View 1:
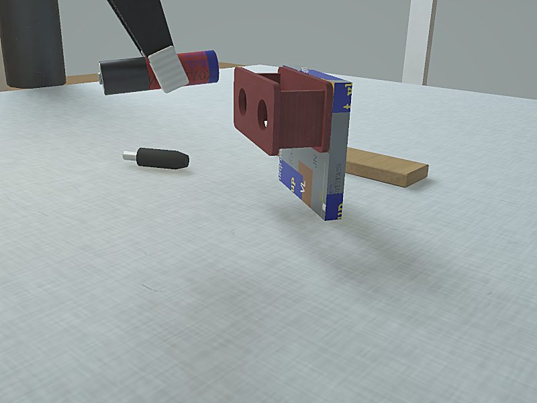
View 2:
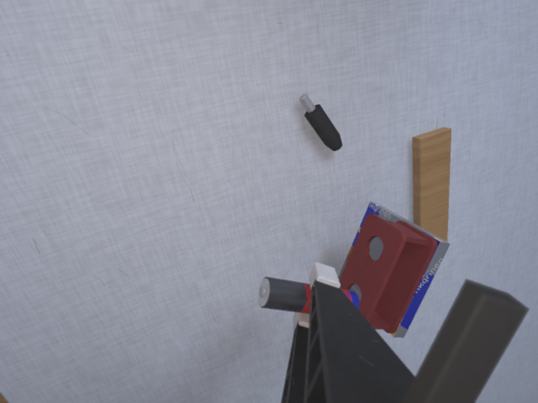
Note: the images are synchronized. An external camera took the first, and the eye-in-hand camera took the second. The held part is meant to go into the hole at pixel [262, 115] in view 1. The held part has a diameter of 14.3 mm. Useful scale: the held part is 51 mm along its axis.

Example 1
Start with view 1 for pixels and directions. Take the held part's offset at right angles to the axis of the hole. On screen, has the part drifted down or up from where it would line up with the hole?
Up
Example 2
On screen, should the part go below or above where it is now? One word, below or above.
below
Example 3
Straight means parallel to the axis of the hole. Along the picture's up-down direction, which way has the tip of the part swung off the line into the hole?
Upward
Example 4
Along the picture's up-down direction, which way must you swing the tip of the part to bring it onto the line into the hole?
Downward
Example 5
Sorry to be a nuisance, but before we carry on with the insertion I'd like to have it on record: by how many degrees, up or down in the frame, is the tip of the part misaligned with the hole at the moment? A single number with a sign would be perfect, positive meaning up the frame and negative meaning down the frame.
+5°
